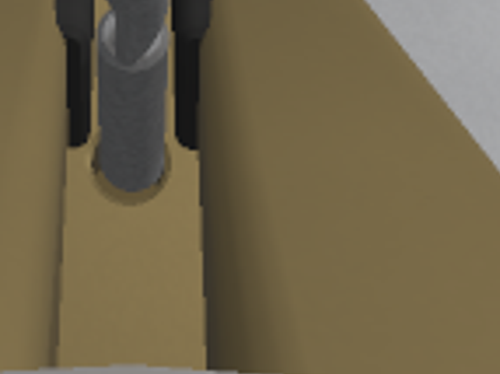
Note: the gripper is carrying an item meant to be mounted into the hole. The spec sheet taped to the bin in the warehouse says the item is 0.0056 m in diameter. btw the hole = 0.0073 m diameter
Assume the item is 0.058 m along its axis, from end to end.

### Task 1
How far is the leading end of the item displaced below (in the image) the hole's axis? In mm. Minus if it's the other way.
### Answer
+5.4
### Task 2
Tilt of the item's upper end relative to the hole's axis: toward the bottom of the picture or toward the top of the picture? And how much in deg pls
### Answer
up, 7°
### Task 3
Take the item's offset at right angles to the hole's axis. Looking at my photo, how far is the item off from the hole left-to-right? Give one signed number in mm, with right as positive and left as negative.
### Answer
-0.6 mm
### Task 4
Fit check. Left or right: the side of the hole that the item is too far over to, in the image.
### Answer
Left
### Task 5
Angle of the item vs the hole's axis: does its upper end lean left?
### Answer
yes
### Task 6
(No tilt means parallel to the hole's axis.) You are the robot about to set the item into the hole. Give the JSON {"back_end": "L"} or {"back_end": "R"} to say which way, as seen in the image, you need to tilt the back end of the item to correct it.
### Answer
{"back_end": "R"}
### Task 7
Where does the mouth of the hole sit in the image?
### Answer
(128, 161)
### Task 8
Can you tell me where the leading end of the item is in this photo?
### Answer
(131, 162)
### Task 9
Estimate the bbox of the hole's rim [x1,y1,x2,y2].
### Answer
[91, 124, 165, 199]
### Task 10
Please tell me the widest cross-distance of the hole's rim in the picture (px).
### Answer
75 px
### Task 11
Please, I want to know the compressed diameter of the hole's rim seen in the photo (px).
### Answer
73 px
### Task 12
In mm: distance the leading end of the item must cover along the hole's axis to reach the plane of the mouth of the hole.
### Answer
Can't tell exactly when looking along the axis: roughly 9 to 28 mm. A side view would settle it.
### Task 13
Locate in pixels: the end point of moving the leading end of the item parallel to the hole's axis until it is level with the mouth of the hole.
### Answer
(122, 218)
